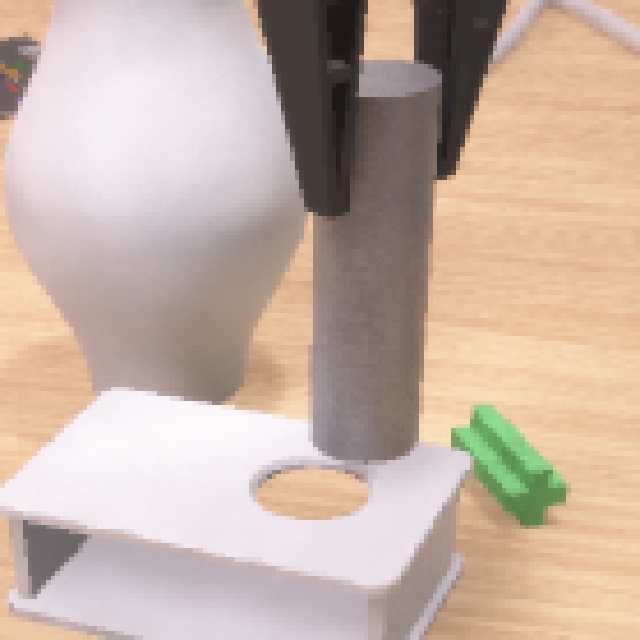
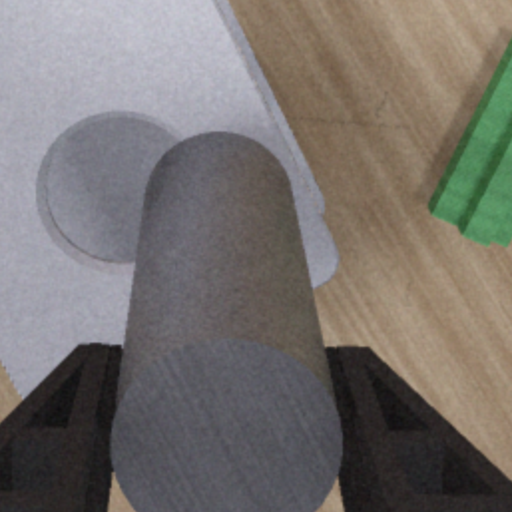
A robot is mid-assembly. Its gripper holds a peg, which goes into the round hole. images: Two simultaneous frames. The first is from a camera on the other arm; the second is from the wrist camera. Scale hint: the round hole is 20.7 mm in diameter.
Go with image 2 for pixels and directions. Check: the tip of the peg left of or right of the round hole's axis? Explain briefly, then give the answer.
Tip at (218, 203), round hole at (122, 194)
Gap along the axis ≈ 4.8 mm
Pushed straight in, it lands at (218, 191)
Its miss has a component of 95.7 px right
Scale that way ≈ 7.54 px/mm
Offset = 95.7 / 7.54 = 12.7 mm
Answer: Right

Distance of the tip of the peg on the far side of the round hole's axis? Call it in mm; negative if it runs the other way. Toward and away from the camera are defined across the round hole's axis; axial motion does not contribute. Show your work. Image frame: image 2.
Image 2: tip at (218, 203), round hole at (122, 194)
Image 1: tip at (364, 437), round hole at (313, 486)
Let g be the gap along the axis, d the offset away from image 2's camera, and s the offset to the right in image 2
s ≈ 12.7 mm
In image 2 it looks -1.1 mm out along the axis: 0.33 g + 0.94 d - 0.11 s = -1.1
In image 1 it looks 8.7 mm out along the axis: 0.87 g - 0.39 d + 0.31 s = 8.7
Solving: g = 4.9 mm, d = -1.4 mm
Answer: -1.4
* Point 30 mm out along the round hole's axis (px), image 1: (315, 325)
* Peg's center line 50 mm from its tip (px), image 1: (376, 149)
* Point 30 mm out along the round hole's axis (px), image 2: (104, 282)
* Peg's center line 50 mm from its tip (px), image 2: (224, 385)
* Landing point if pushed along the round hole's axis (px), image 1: (363, 461)
